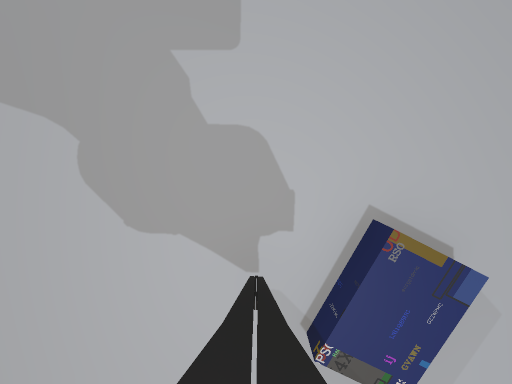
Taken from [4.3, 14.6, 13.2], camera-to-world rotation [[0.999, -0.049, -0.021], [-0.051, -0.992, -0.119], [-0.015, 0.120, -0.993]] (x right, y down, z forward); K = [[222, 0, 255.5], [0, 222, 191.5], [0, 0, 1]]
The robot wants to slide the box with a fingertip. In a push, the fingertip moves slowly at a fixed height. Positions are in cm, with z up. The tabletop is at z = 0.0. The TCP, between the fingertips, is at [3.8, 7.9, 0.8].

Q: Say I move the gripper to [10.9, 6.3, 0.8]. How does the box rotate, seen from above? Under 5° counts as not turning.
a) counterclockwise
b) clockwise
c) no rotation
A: c

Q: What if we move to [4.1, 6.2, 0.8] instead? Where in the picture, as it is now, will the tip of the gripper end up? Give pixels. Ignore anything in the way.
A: [262, 305]

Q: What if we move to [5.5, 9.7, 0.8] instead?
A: [283, 250]

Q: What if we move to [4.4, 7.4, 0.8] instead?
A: [265, 287]
